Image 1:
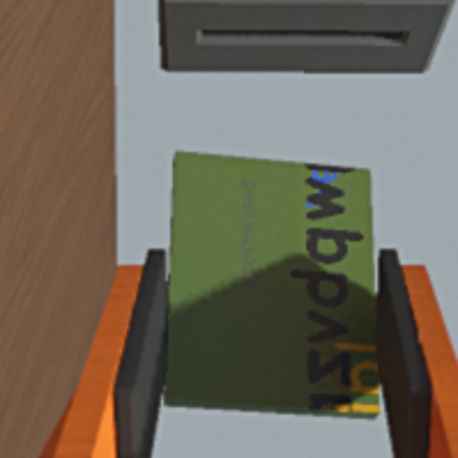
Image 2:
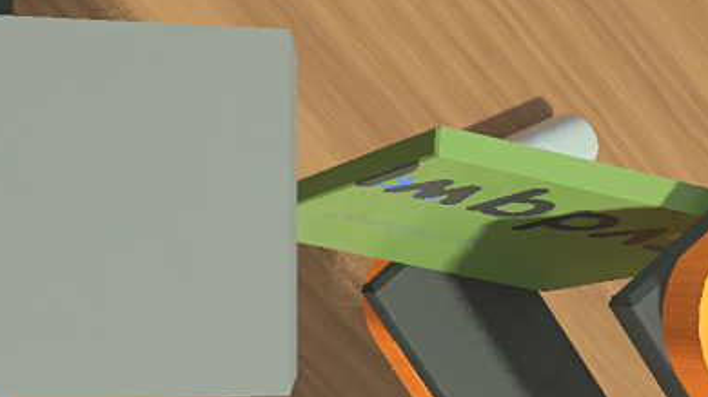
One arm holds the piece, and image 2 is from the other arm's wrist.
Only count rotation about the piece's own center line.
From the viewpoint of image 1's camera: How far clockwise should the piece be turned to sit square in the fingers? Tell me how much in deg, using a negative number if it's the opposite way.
-10
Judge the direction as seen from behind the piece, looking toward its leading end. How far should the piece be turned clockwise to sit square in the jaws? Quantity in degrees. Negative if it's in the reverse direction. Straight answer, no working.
-10
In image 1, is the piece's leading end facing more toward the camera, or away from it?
Away
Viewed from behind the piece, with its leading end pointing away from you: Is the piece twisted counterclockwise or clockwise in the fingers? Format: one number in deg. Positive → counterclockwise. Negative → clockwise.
-10
